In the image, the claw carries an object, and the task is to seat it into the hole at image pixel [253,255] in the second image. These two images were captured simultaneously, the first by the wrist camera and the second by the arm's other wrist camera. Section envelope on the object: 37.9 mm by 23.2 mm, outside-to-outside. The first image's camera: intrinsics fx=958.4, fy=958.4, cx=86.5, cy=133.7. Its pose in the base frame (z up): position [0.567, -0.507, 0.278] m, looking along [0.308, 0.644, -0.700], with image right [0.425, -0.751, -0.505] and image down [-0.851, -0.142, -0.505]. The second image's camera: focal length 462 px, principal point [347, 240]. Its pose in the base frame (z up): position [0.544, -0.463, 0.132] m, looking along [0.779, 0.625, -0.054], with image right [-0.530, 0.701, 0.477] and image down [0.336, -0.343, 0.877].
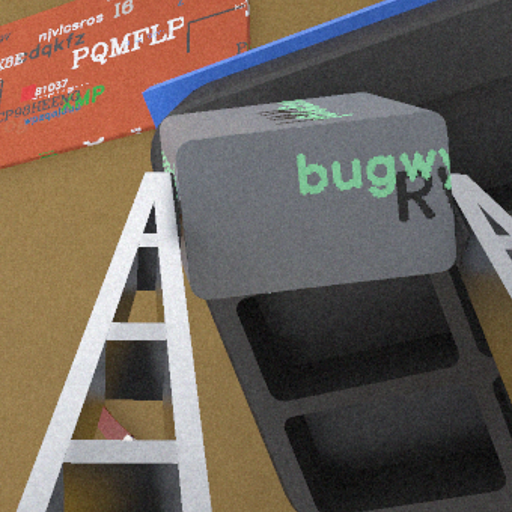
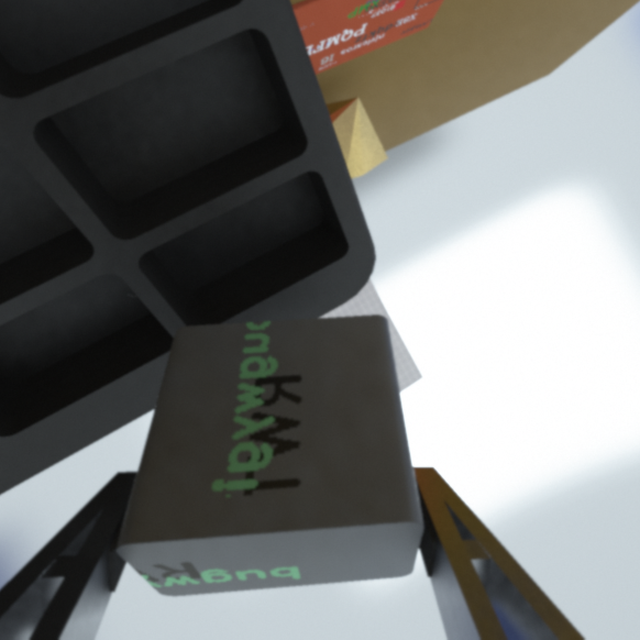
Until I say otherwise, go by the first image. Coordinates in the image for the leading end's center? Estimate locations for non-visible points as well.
[273, 169]
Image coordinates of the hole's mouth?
[294, 206]
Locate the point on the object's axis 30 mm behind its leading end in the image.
[312, 202]
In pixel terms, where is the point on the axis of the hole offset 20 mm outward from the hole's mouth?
[279, 244]
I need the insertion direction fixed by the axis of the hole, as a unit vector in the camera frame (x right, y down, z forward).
[0.33, -0.26, 0.91]
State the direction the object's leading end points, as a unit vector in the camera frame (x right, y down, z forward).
[0.01, -0.12, 0.99]
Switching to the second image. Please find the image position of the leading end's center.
[288, 359]
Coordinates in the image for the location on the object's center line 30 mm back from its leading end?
[281, 537]
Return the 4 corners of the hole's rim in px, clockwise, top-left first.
[131, 259], [318, 165], [352, 252], [195, 337]
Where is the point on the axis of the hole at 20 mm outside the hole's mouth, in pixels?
[282, 317]
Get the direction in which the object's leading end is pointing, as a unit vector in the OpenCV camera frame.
[-0.07, -0.64, 0.76]
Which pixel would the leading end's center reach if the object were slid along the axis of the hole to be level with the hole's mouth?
[264, 303]
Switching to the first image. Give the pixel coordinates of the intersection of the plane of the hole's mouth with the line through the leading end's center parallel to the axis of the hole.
[287, 142]
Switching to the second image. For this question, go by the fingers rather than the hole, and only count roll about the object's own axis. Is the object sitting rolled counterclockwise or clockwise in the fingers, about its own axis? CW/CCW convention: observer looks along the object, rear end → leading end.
counterclockwise
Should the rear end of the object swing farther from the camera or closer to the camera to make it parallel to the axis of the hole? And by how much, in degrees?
closer, 3 degrees
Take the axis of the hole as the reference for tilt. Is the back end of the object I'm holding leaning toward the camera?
No.
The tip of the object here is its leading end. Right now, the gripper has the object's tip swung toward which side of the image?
Right
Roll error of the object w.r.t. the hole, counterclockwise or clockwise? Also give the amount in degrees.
clockwise, 15 degrees
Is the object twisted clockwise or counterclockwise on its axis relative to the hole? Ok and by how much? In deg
clockwise, 15 degrees
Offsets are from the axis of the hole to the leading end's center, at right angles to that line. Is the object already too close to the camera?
No
